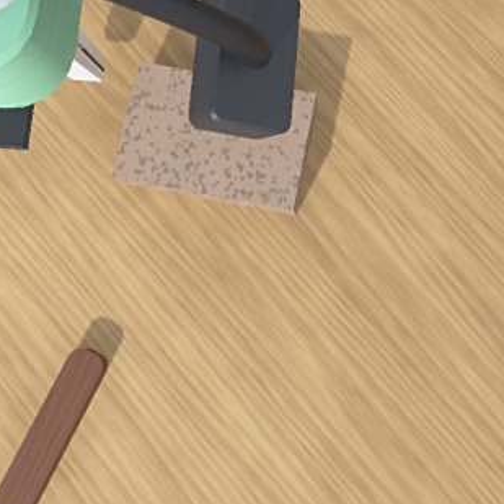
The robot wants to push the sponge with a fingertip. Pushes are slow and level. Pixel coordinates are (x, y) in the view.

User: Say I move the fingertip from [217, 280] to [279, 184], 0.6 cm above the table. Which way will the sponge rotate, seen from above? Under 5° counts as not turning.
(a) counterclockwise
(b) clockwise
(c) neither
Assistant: a

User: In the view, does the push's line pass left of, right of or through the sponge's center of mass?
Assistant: Right of it

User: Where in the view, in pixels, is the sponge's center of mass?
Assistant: [217, 138]

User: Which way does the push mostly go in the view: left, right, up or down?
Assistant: up
